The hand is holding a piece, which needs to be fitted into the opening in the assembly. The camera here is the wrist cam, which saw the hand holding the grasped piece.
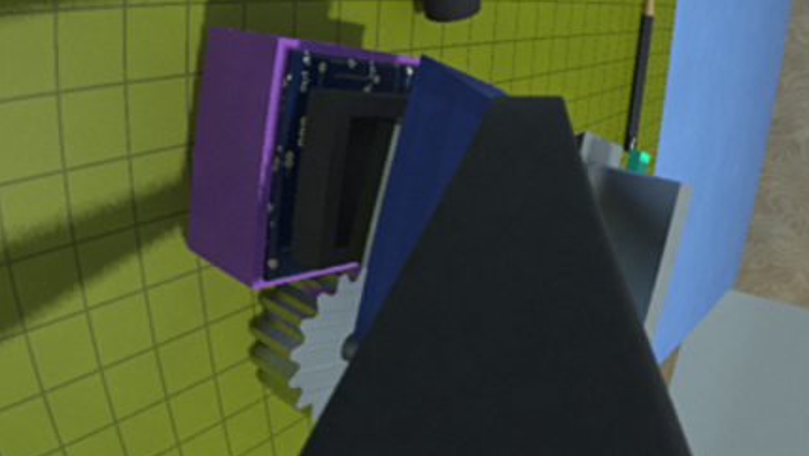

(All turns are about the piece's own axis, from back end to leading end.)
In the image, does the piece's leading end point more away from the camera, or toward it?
Away
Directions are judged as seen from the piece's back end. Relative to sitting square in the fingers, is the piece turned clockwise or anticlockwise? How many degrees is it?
Clockwise, 32°
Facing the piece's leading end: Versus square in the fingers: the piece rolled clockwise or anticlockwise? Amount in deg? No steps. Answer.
Anticlockwise, 32°
